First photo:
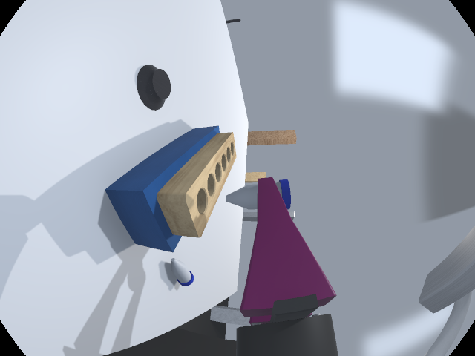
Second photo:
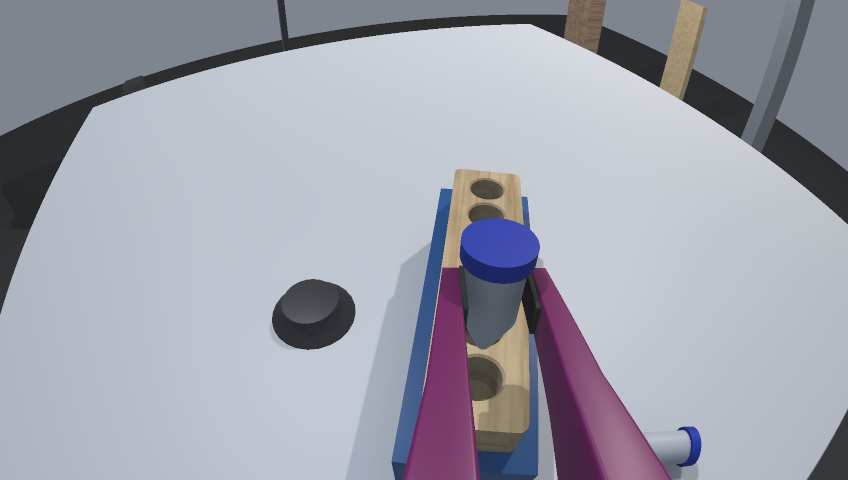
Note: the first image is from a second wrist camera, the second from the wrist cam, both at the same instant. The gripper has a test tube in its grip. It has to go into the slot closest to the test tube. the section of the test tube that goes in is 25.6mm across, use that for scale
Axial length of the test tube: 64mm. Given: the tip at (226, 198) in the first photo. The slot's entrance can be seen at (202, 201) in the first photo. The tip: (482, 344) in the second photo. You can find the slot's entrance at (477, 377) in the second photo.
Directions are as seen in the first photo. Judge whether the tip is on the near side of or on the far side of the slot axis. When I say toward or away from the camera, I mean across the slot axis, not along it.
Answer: far side
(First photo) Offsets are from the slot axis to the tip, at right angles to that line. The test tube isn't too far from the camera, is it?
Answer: Yes, it is.
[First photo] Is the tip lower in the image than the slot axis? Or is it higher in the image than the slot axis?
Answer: higher
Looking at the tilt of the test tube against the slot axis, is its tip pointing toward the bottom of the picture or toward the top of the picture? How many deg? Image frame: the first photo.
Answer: 4° down
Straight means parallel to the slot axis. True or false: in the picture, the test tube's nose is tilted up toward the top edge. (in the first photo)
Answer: False
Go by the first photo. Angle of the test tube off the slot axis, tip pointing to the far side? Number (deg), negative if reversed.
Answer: -4
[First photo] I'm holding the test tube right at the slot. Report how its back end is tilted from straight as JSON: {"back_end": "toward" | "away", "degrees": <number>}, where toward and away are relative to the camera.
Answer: {"back_end": "away", "degrees": 4}
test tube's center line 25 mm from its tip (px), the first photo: (250, 197)
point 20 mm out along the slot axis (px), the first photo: (220, 201)
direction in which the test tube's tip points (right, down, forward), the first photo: [-0.99, 0.08, 0.13]
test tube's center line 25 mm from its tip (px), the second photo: (489, 310)
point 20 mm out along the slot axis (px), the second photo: (482, 358)
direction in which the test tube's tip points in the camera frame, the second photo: [-0.01, 0.79, 0.62]
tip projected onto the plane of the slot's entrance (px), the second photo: (477, 369)
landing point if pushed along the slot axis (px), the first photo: (203, 198)
